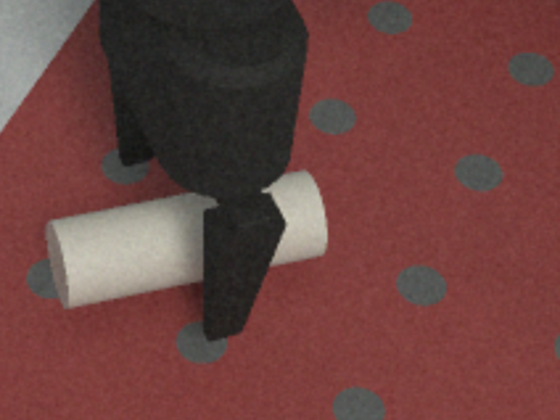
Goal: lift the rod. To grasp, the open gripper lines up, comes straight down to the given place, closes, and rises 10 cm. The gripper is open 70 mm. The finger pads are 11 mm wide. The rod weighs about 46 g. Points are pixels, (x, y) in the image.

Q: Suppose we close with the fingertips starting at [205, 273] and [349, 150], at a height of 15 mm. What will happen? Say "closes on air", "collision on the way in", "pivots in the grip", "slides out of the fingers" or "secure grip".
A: collision on the way in
